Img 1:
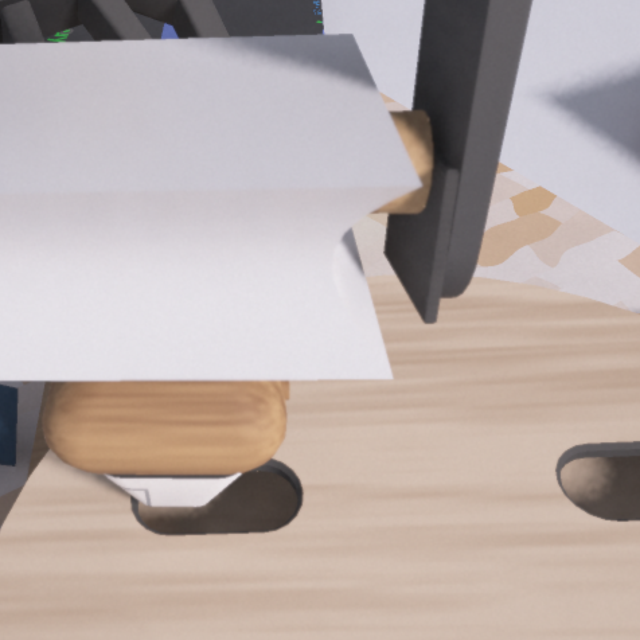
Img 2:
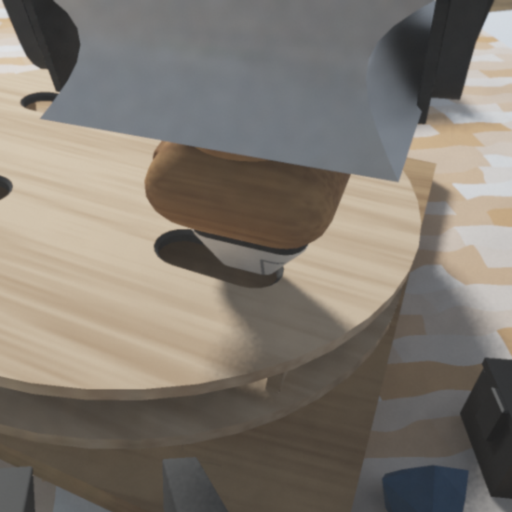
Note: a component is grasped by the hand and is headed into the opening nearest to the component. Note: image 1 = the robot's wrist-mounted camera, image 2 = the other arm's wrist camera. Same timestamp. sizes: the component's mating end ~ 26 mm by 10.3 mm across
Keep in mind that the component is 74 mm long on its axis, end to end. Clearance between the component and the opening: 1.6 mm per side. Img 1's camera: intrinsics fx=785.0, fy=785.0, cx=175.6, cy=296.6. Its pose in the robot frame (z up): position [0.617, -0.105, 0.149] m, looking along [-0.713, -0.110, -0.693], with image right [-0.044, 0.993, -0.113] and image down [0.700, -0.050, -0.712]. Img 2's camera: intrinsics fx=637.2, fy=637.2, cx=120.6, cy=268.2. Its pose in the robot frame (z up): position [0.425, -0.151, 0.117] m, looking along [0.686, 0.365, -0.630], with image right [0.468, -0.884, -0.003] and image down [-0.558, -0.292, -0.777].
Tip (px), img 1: [174, 495]
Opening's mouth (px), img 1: [216, 495]
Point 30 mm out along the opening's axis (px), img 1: [200, 390]
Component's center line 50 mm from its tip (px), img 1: [158, 261]
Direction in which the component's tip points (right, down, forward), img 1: [0.05, 0.82, 0.57]
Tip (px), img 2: [248, 262]
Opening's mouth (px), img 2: [217, 256]
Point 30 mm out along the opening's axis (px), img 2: [230, 141]
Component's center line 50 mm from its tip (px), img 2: [251, 62]
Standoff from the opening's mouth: 0.8 mm
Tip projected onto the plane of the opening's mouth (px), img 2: [247, 265]
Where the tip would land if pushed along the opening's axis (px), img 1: [175, 497]
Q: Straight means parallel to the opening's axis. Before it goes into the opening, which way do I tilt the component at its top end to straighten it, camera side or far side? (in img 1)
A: Camera side
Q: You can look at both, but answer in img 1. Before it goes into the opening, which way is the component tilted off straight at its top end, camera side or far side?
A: Far side
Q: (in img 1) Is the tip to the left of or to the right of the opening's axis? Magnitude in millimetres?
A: Left, 7.3 mm
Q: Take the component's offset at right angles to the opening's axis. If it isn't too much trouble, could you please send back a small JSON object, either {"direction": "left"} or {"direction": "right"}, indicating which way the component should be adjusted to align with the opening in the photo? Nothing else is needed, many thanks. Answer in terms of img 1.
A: {"direction": "right"}
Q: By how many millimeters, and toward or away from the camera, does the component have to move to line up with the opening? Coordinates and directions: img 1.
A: 1.0 mm toward the camera.
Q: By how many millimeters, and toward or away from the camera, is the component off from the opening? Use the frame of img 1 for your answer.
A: 1.0 mm away from the camera.
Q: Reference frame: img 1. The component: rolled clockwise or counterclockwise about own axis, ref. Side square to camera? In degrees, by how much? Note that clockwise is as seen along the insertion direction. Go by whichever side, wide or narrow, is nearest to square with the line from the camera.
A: Clockwise, 6 deg
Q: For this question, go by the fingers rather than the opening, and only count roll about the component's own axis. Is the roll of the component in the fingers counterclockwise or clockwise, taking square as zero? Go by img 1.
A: Clockwise
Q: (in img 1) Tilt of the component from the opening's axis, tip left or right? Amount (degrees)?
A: Left, 5 deg
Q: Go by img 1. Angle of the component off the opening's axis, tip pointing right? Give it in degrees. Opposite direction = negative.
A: -5
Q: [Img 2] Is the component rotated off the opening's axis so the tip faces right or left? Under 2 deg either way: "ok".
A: Right
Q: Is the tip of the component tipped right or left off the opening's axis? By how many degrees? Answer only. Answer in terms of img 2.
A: Right, 6 deg
